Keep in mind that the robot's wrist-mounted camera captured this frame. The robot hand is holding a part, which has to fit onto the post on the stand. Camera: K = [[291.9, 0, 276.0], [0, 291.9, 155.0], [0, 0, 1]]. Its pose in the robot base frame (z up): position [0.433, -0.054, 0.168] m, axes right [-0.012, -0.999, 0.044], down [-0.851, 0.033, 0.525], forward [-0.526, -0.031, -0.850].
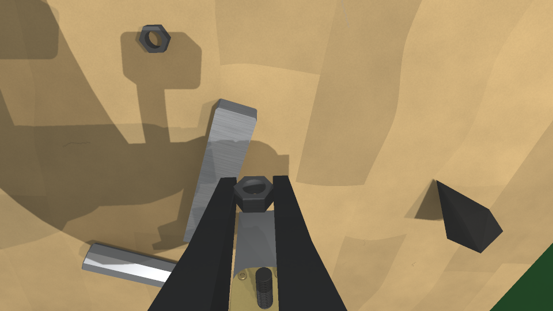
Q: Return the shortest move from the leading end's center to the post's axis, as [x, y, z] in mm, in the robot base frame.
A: [0.0, -1.8, -2.6]

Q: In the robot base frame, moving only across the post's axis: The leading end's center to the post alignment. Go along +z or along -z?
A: -z

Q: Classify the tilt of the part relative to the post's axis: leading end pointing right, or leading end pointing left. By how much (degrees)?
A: left, 2°

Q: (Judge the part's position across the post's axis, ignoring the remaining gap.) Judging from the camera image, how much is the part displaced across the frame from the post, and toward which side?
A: 2 mm toward the left

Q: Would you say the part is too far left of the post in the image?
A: Yes

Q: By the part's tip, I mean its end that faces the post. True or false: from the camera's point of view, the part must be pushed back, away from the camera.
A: True

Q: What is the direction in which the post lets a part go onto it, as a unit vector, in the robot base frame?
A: [-1.00, 0.00, 0.00]

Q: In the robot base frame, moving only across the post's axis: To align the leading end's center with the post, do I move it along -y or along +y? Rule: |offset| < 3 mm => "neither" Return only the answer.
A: neither
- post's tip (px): (263, 273)
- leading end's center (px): (254, 201)
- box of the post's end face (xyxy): [255, 266, 271, 281]
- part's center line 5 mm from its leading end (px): (254, 190)
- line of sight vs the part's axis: 50°
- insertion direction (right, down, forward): [0.01, 0.85, 0.53]
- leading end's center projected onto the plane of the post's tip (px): (259, 279)
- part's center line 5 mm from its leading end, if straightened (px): (253, 190)
